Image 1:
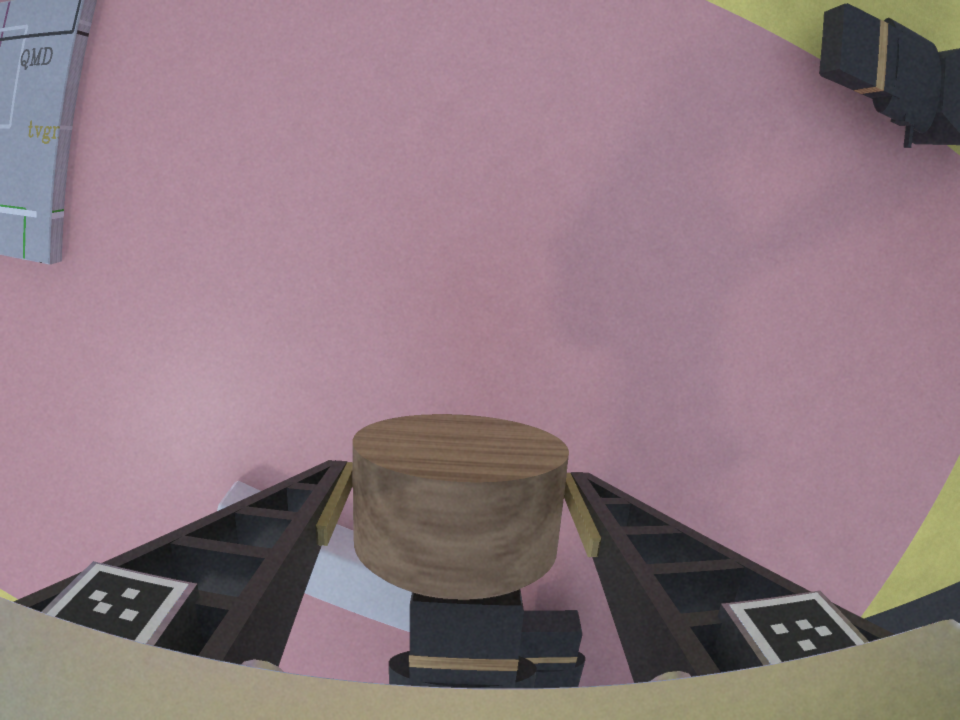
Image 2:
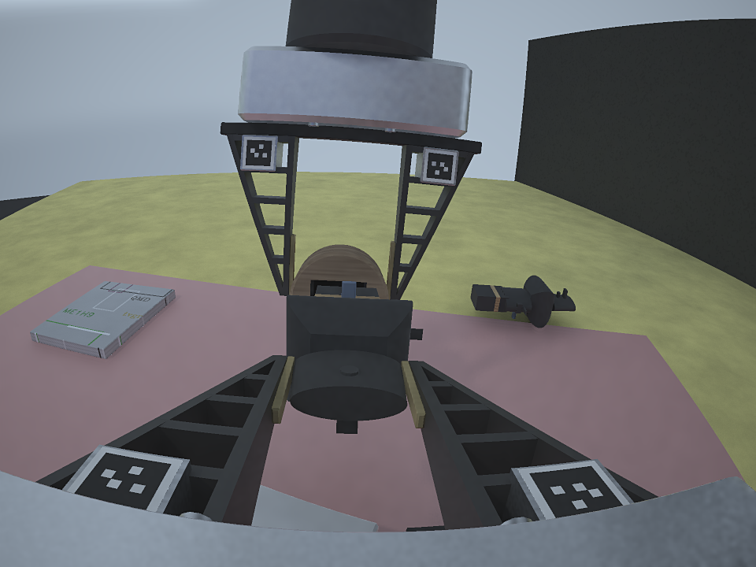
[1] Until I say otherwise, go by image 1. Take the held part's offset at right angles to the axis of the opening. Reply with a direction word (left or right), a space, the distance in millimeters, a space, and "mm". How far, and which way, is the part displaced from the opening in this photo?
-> right 3.8 mm
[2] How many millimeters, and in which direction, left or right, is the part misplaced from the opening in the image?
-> 3.8 mm, right
